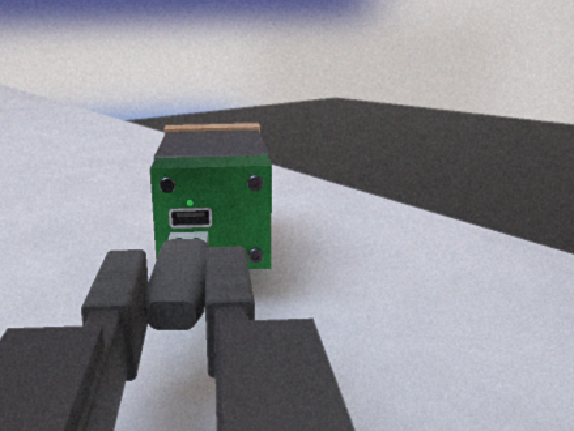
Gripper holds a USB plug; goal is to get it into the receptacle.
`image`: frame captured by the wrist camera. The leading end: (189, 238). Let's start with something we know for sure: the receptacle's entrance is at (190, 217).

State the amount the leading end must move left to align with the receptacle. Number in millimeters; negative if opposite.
+0.6
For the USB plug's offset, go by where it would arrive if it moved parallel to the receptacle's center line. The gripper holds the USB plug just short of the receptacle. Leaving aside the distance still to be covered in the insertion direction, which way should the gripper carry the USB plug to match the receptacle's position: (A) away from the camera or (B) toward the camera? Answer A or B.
B
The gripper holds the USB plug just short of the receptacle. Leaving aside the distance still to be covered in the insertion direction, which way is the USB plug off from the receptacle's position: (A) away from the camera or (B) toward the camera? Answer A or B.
A
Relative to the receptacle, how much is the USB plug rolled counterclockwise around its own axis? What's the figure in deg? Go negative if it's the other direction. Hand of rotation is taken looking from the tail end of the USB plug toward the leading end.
0
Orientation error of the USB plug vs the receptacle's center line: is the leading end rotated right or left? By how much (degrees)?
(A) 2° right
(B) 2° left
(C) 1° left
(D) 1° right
A
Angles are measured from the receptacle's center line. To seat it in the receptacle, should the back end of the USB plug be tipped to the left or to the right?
right
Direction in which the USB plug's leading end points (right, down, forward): [0.03, -0.34, 0.94]
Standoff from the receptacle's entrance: 11.1 mm
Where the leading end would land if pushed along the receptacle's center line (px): (191, 226)
